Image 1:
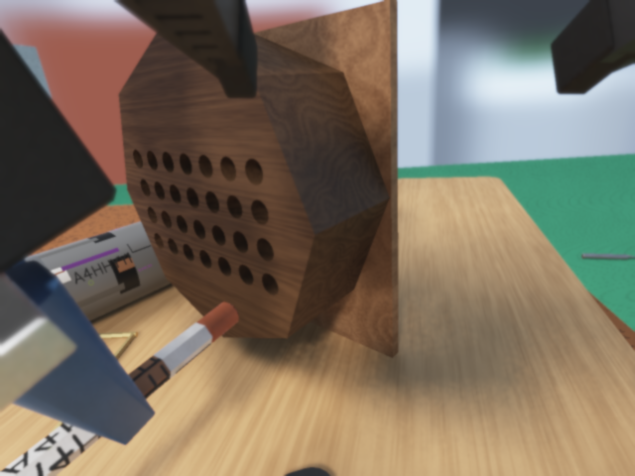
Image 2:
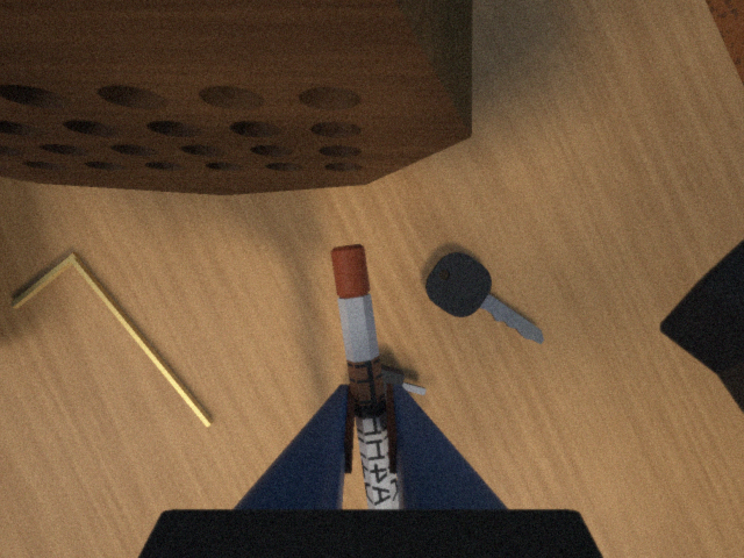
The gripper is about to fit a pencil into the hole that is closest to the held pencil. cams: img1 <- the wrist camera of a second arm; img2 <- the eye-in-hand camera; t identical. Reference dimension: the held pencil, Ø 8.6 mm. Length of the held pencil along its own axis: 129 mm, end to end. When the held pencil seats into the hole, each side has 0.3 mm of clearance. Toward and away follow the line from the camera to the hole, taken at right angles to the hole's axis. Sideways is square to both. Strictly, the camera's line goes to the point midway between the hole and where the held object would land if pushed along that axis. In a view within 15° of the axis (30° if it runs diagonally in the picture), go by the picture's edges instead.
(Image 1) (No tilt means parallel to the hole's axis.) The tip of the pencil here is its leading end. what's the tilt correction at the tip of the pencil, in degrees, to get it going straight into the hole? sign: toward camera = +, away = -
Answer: +4.1°
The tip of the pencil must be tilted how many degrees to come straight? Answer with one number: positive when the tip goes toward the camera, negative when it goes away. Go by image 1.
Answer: +4.1°
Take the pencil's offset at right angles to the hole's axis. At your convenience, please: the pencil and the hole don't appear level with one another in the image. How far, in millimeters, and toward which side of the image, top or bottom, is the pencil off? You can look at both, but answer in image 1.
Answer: Toward the bottom, 1.5 mm
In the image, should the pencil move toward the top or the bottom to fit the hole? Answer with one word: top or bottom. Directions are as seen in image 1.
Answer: top
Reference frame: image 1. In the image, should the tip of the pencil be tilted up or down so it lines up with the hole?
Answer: down
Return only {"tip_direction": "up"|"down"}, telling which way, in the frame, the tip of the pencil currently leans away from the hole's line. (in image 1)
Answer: {"tip_direction": "up"}
